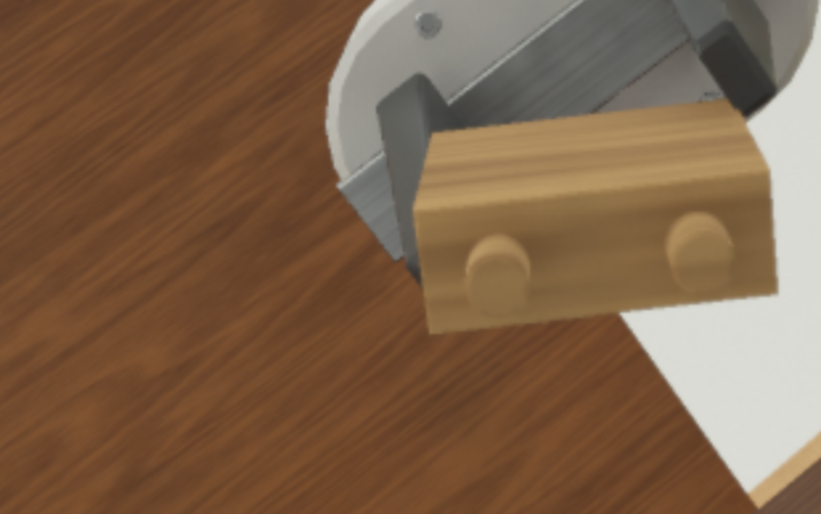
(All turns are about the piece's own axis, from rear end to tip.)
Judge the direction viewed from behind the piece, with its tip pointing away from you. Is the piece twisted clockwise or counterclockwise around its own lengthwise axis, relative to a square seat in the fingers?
Counterclockwise
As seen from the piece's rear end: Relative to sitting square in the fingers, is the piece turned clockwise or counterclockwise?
Counterclockwise
